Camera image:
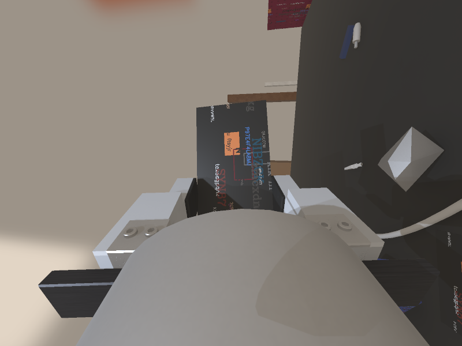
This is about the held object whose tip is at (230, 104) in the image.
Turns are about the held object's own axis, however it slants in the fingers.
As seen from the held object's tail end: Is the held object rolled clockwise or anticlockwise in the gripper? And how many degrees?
8° anticlockwise
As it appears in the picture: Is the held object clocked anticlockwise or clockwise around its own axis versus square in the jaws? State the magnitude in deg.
8° anticlockwise
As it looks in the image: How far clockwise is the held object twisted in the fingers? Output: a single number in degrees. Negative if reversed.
-8
